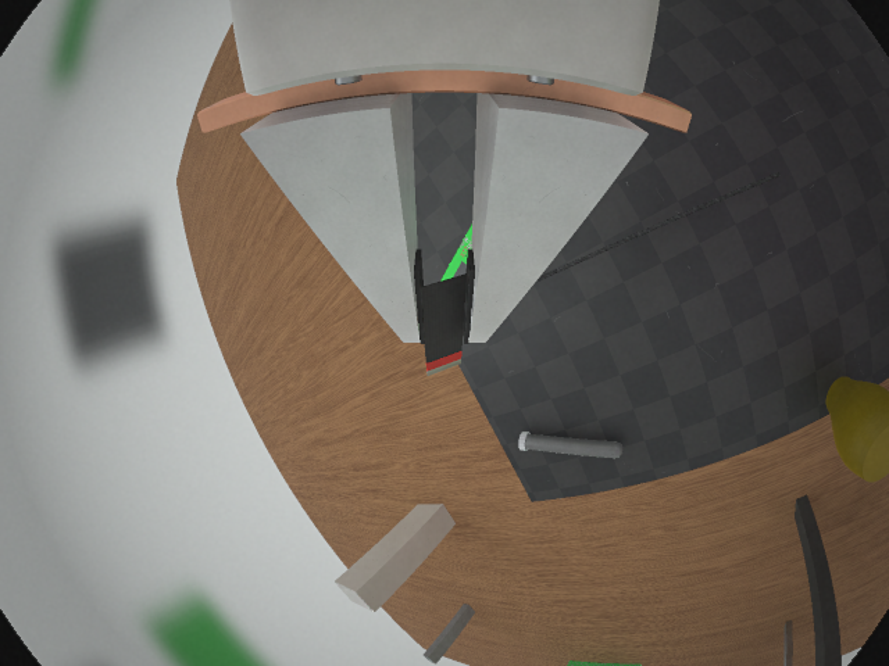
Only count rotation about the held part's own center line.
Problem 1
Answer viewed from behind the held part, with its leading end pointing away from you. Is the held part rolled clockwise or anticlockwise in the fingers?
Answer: anticlockwise
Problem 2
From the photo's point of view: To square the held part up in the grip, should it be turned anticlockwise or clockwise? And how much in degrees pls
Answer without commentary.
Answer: 24° clockwise
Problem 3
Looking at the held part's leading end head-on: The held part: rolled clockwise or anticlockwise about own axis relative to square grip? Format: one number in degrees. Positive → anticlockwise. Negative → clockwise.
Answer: -24
